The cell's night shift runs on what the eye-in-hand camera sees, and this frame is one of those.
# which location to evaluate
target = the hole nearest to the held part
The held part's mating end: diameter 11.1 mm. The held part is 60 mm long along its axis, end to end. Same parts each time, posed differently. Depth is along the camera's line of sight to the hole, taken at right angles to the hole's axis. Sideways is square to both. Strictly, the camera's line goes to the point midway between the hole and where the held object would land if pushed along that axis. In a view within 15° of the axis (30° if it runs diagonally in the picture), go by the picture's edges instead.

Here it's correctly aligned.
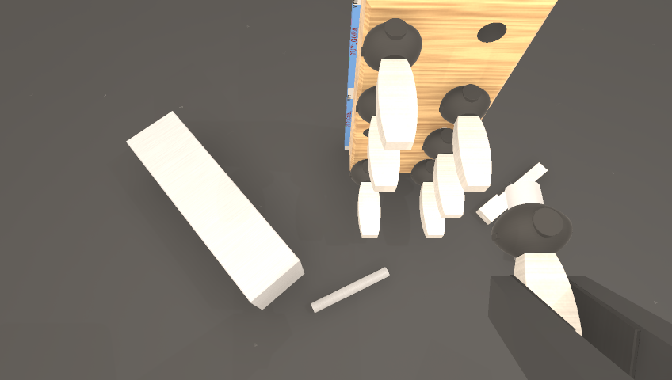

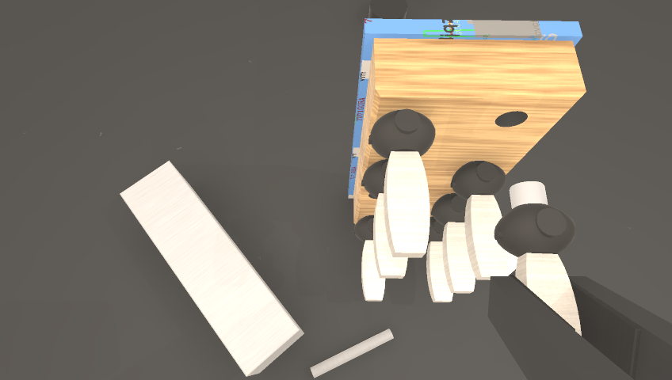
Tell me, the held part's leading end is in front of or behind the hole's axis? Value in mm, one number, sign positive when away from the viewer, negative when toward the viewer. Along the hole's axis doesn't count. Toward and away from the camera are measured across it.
-2
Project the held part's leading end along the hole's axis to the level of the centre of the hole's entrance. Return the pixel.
(513, 116)
